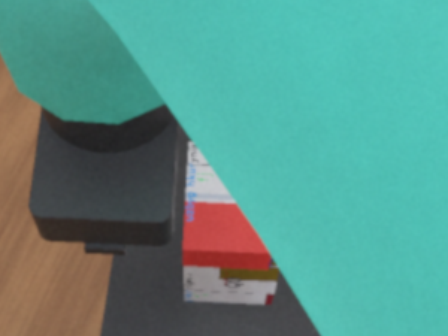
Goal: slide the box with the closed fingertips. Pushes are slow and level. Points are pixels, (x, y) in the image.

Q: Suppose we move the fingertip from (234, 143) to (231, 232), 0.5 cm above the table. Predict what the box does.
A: It slides along with almost no turn.
